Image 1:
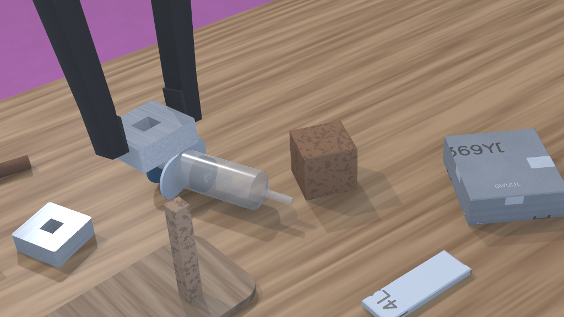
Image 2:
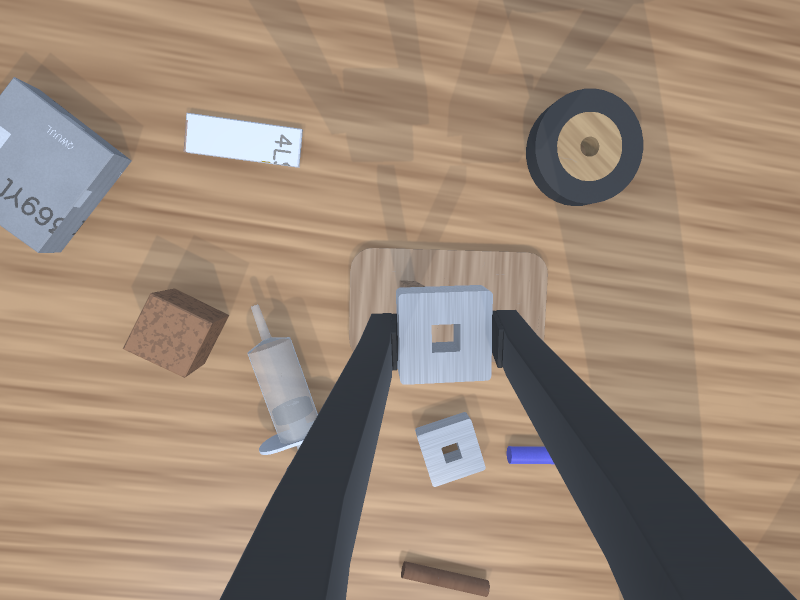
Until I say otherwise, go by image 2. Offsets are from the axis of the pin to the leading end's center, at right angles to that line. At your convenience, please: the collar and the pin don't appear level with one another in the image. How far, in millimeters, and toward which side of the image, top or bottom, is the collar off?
Toward the bottom, 7 mm
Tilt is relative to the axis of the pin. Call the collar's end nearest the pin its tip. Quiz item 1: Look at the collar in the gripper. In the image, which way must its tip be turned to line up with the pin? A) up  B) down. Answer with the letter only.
B
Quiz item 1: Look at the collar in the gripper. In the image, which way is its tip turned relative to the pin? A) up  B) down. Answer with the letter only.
A
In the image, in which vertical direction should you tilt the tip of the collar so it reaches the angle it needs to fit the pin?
Down
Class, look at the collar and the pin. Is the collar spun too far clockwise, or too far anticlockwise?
anticlockwise
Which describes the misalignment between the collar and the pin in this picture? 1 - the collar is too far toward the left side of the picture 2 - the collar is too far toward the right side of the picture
2
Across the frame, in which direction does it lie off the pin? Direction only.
right
